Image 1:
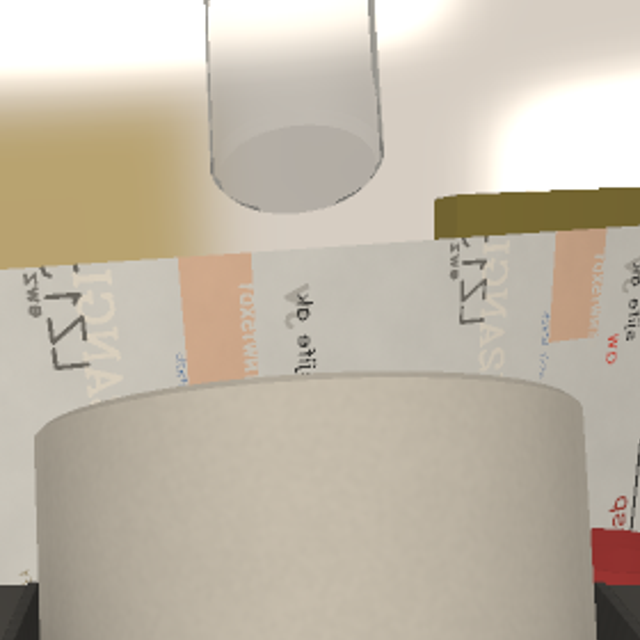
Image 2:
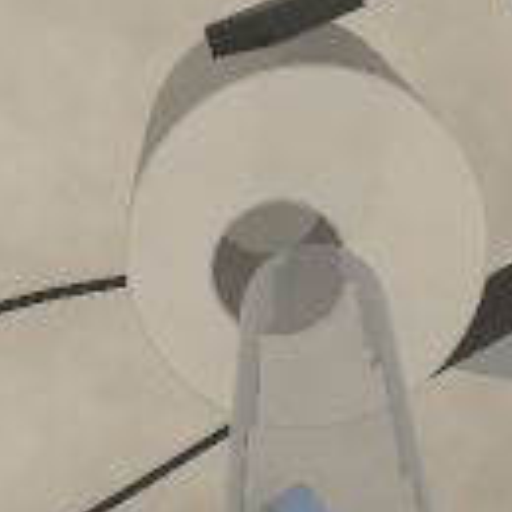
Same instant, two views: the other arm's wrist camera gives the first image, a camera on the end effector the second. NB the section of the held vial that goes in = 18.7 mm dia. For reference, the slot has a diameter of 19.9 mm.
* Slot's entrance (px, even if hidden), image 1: (291, 440)
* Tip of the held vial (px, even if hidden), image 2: (314, 313)

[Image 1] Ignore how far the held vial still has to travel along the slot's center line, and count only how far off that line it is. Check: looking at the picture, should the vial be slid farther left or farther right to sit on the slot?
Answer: Farther left

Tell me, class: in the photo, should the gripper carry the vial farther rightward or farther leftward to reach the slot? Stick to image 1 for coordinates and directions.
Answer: It should carry it farther leftward.

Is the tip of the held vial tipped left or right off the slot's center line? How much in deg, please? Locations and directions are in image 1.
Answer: 0°
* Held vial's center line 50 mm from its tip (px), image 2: (325, 484)
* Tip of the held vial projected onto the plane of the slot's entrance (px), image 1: (308, 434)
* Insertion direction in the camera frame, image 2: [-0.02, -0.47, 0.88]
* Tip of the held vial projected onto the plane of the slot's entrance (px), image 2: (299, 254)

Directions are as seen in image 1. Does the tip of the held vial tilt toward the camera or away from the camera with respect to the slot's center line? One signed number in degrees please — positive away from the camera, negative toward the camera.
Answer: -3

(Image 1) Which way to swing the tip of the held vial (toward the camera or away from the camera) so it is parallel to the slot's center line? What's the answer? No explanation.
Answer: Away
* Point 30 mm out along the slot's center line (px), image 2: (292, 337)
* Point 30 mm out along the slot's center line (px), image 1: (279, 176)

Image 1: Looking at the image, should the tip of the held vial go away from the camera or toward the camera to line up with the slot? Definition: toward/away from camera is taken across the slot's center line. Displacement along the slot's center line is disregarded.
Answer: Away

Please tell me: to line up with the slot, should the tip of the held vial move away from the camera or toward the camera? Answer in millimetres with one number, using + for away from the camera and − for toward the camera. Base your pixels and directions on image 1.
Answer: 3.3
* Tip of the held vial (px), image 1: (296, 173)
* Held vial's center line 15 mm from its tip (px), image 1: (290, 45)
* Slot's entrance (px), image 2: (280, 272)
